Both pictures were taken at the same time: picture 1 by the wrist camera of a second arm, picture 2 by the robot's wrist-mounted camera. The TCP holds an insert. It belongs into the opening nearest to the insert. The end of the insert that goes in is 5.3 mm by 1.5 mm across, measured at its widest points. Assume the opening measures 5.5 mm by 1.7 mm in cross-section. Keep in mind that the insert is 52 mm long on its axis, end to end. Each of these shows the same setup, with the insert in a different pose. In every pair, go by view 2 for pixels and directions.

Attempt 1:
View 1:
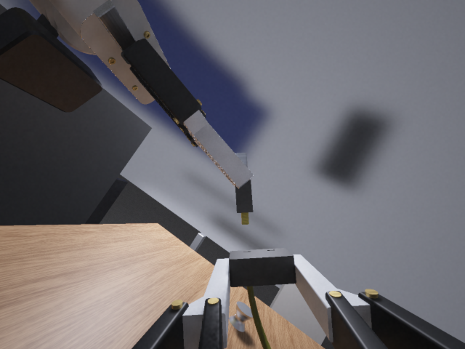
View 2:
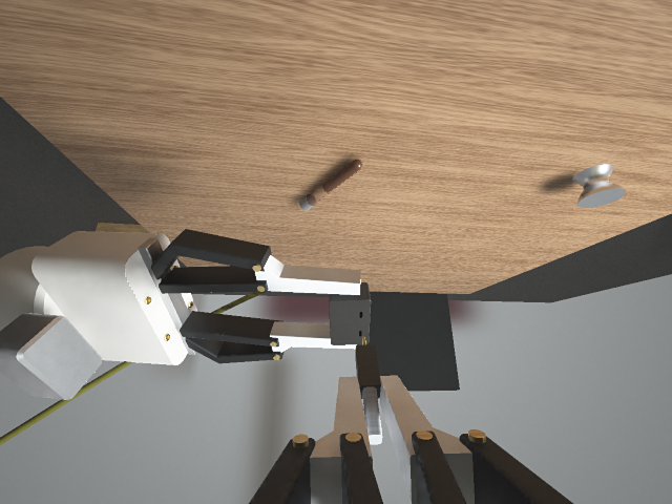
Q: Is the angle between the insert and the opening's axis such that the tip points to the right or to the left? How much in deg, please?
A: 0°
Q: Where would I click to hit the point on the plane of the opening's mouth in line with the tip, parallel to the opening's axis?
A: (361, 314)

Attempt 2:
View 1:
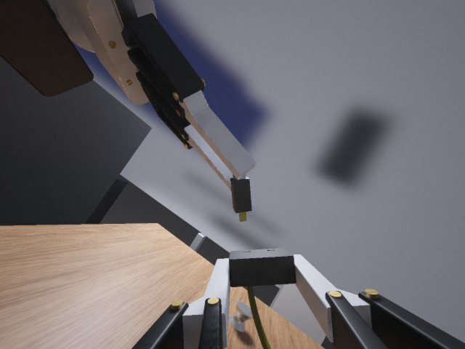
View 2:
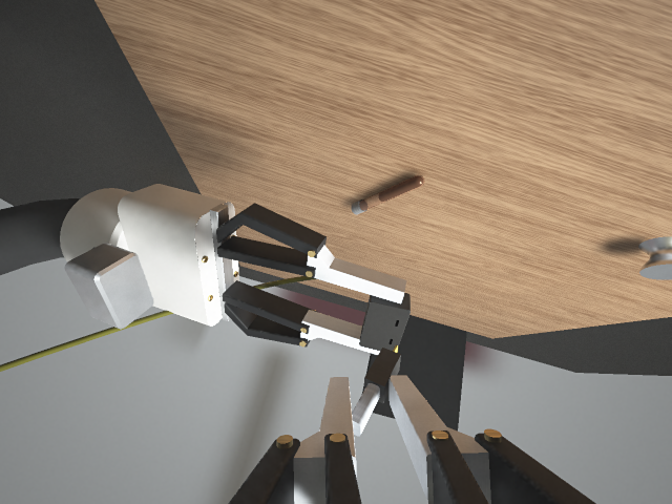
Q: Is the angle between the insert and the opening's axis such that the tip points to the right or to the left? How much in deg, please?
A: 18° right
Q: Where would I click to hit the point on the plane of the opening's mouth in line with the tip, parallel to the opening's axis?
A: (397, 321)

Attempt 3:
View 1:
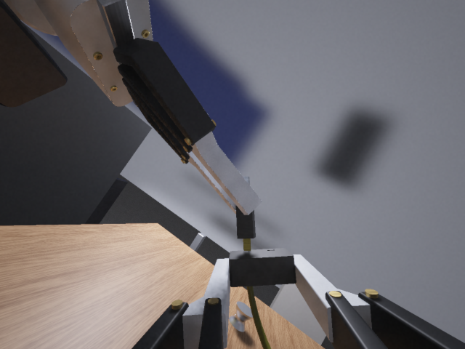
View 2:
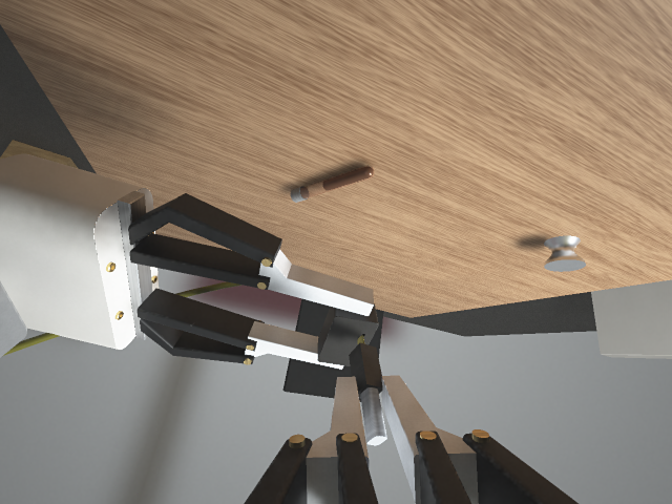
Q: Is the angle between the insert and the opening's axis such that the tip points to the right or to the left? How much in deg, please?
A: 2° left
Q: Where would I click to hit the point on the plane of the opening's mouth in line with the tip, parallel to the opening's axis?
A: (360, 336)

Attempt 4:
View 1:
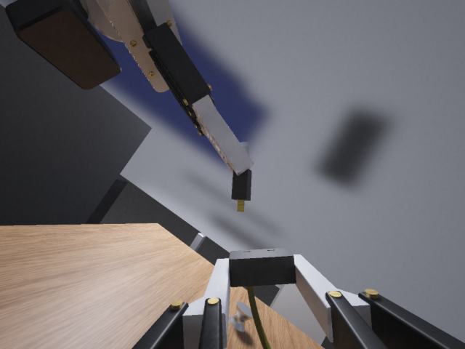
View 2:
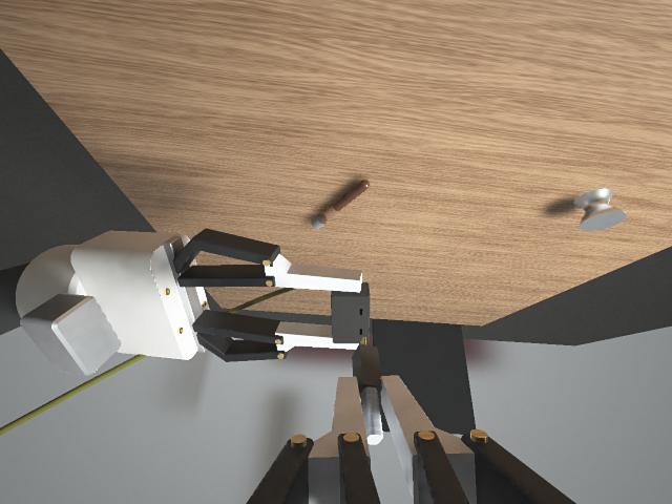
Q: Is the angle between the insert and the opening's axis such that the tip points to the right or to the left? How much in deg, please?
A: 3° left
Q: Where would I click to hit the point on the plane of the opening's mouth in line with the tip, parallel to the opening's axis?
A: (361, 308)
